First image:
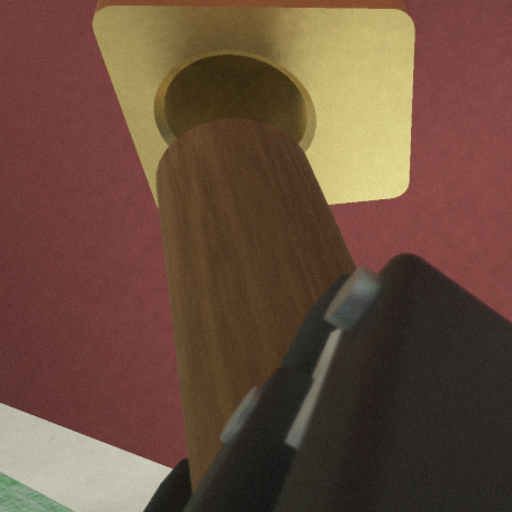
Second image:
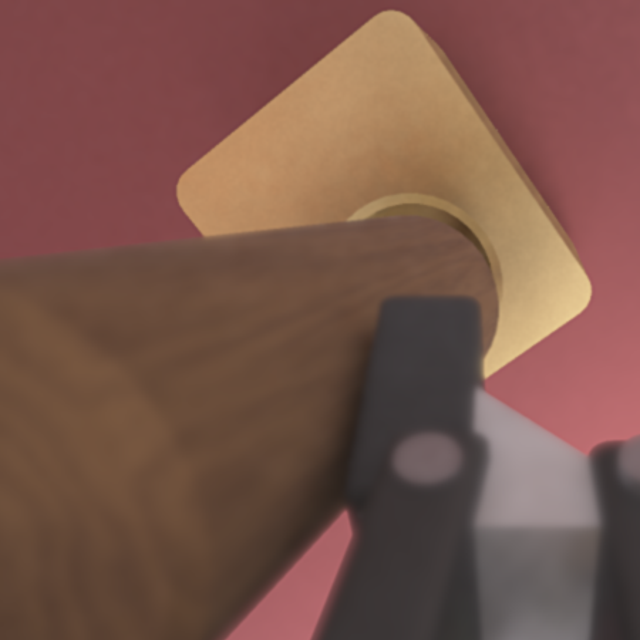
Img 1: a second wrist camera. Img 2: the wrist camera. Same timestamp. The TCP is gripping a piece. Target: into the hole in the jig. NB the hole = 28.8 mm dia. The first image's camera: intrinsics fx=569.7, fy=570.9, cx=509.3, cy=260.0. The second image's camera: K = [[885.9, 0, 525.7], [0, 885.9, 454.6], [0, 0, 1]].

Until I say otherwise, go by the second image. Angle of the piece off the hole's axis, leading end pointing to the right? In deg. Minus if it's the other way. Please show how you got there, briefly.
Leading end at (413, 305)
50 mm back along its center line: (299, 364)
If it were straight, that would be at (358, 391)
The difference has a component of 58.4 px to the left
At about 9.26 px/mm, that's 58.4 / 9.26 = 6.3 mm
Its rear end leans asin(6.3 / 50) = 7° that way, so its leading end points to the right
Final answer: 7
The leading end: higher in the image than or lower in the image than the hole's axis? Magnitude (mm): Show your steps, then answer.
Leading end at (413, 305), hole at (413, 286)
Gap along the axis ≈ 18.7 mm
Pushed straight in, it lands at (426, 286)
Its miss has a component of 0.4 px toward the bottom of the picture
Scale that way ≈ 5.55 px/mm
Offset = 0.4 / 5.55 = 0.1 mm
Final answer: Lower, 0.1 mm
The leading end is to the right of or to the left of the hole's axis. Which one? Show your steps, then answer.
Leading end at (413, 305), hole at (413, 286)
Gap along the axis ≈ 18.7 mm
Pushed straight in, it lands at (426, 286)
Its miss has a component of 12.5 px to the right
Scale that way ≈ 5.52 px/mm
Offset = 12.5 / 5.52 = 2.3 mm
Final answer: Right
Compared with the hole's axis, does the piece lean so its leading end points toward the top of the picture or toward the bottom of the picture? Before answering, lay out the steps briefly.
Leading end at (413, 305)
50 mm back along its center line: (299, 364)
If it were straight, that would be at (358, 391)
The difference has a component of 25.6 px toward the top of the picture
At about 9.0 px/mm, that's 25.6 / 9.0 = 2.8 mm
Its rear end leans asin(2.8 / 50) = 3° that way, so its leading end points toward the bottom of the picture
Final answer: Down
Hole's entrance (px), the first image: (239, 120)
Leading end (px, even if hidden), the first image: (237, 179)
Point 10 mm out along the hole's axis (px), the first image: (241, 146)
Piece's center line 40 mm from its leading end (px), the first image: (276, 316)
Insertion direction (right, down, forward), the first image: [-0.34, -0.70, 0.63]
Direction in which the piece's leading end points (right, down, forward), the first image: [-0.46, -0.63, 0.63]
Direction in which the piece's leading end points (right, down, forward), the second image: [0.13, -0.29, 0.95]
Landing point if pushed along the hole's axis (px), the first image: (234, 127)
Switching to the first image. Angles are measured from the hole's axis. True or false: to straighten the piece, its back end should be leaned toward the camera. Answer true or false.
false
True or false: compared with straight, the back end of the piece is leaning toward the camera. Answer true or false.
true
